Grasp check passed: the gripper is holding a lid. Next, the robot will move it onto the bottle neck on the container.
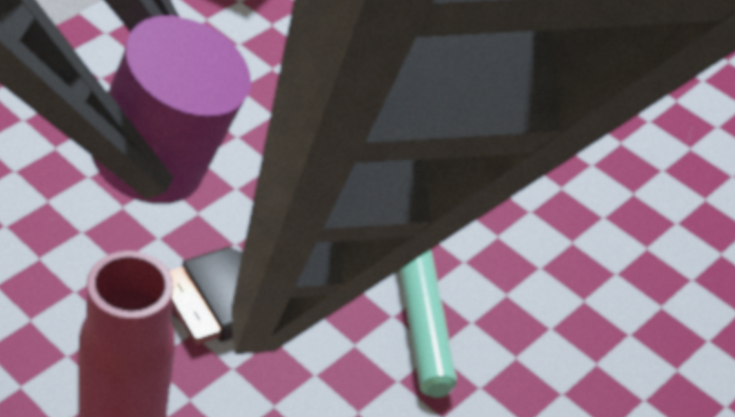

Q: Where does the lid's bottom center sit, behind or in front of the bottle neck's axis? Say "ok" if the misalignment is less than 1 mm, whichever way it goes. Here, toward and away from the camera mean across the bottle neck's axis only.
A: ok

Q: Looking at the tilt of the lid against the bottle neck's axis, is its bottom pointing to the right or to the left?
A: left

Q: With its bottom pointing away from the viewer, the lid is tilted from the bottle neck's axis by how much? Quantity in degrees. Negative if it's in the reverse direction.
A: 3
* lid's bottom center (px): (146, 157)
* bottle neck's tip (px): (130, 283)
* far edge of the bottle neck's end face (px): (132, 251)
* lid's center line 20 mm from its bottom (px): (174, 97)
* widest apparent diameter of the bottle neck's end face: 84 px
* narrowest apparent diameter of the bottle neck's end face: 65 px
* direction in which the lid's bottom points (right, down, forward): [-0.30, 0.50, 0.81]
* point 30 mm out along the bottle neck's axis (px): (135, 203)
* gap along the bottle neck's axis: 46.1 mm
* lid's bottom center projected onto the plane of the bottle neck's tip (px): (137, 285)
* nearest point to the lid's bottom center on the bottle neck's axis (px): (138, 155)
